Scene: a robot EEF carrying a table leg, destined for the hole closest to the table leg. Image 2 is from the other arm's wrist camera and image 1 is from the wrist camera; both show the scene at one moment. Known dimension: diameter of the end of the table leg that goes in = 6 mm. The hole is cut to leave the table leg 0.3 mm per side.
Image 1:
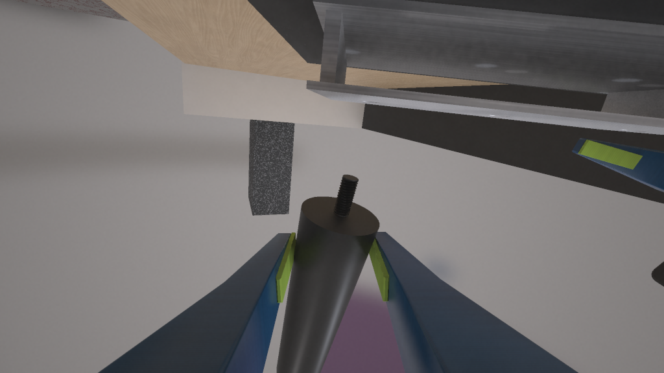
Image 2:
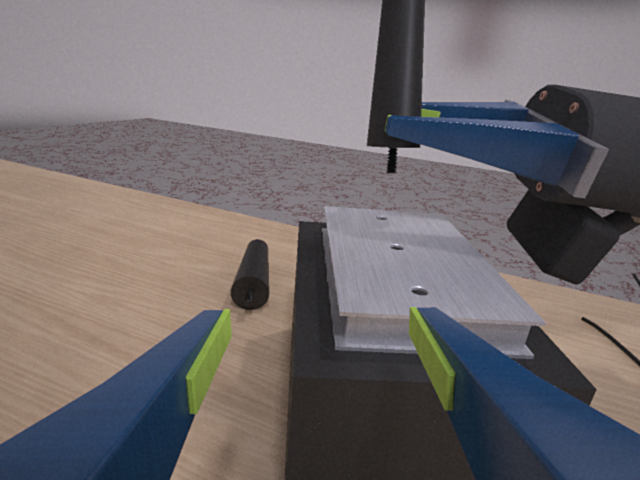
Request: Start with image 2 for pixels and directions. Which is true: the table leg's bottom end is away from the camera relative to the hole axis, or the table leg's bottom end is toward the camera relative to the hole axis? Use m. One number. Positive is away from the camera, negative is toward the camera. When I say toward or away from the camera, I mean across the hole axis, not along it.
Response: 0.004
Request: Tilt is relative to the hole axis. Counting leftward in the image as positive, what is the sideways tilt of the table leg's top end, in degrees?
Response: 5°
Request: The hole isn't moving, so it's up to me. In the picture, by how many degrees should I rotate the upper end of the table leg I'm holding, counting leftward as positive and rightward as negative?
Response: -5°
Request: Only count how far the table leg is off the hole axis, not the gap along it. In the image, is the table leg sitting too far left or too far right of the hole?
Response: Right
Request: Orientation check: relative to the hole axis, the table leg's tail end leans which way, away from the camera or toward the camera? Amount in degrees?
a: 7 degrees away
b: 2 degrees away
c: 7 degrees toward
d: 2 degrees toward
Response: a
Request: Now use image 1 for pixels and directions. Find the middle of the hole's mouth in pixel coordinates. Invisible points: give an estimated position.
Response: [369, 101]
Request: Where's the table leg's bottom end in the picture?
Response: [350, 177]
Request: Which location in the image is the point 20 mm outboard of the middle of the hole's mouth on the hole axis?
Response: [361, 161]
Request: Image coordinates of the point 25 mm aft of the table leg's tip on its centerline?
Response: [334, 238]
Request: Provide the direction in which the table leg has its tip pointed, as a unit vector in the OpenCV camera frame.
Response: [0.23, -0.91, -0.33]
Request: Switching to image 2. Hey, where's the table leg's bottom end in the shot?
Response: [391, 173]
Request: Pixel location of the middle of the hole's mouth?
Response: [381, 217]
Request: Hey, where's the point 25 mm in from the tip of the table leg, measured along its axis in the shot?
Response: [394, 126]
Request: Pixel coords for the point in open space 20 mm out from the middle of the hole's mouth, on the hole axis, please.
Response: [386, 183]
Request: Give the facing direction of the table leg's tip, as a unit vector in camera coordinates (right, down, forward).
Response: [-0.03, 0.96, 0.26]
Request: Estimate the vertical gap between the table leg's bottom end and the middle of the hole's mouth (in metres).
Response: 0.026
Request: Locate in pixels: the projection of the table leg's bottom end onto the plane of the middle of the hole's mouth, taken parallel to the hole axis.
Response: [384, 216]
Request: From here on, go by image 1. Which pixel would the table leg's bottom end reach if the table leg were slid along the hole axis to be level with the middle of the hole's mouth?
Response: [360, 100]
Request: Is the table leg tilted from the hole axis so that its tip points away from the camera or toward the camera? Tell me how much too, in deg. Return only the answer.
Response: 3 degrees toward
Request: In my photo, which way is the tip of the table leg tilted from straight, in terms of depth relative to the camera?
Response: Toward the camera
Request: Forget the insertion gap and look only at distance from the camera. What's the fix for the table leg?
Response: Move it away from the camera.
